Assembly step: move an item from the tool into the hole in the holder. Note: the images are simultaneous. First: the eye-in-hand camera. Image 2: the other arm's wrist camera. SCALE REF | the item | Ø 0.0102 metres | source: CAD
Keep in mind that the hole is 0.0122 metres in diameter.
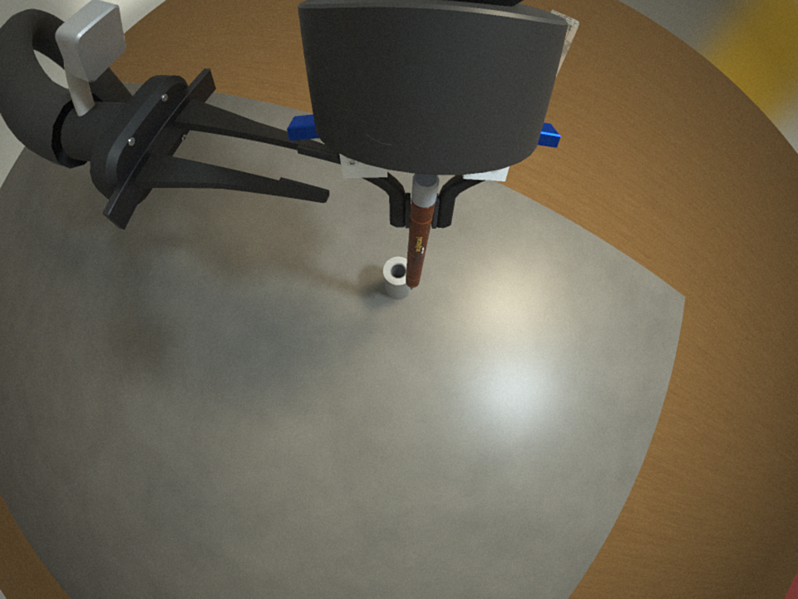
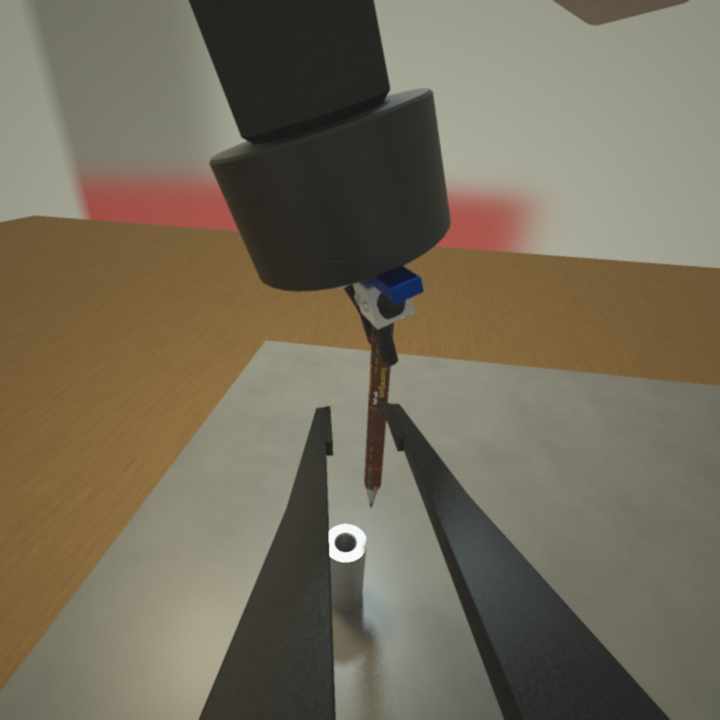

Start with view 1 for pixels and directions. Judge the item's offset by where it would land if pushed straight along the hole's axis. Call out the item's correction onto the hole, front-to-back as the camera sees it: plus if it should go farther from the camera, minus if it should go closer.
+18.6 mm

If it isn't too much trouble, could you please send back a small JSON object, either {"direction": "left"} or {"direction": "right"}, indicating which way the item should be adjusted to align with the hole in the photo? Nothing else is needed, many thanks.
{"direction": "left"}

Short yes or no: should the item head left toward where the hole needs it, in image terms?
Yes

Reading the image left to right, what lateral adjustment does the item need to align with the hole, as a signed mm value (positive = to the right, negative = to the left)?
-11.2 mm
